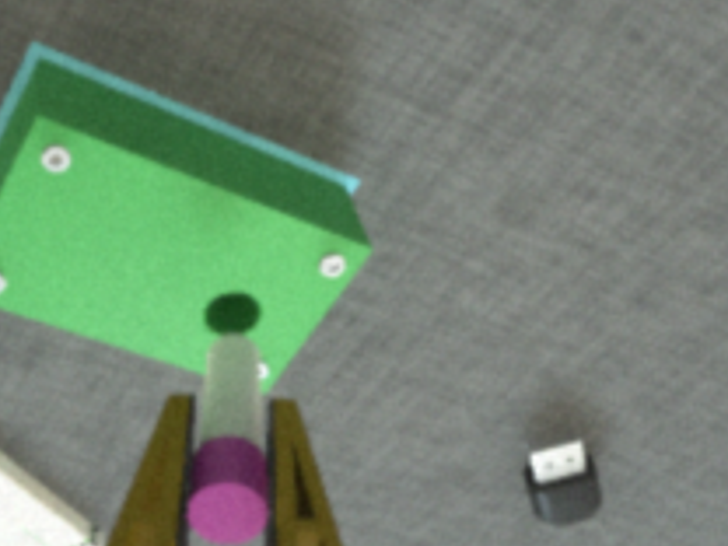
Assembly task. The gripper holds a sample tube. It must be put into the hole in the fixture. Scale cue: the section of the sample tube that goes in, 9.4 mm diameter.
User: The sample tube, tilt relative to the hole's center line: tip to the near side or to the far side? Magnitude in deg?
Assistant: 11° to the far side

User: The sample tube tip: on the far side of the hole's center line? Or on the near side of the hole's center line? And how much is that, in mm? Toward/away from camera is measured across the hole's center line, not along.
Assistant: 1 mm to the near side

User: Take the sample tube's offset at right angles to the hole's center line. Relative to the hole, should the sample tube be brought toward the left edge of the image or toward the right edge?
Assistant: It should be brought toward the right edge.

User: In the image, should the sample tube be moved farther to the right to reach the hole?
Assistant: Yes

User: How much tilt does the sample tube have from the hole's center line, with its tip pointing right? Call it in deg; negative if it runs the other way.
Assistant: 8

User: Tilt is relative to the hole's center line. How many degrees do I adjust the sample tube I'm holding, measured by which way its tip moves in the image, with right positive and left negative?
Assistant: -8°
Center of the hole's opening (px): x=232, y=315
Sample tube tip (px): x=234, y=354
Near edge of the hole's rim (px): x=227, y=293
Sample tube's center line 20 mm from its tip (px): x=231, y=422
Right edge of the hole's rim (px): x=260, y=309
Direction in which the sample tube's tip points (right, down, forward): [0.06, -0.45, 0.89]
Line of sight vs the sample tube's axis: 33°
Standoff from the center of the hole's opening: 11 mm
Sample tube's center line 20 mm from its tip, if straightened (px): x=251, y=437
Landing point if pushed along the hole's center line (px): x=225, y=312
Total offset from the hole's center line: 2 mm
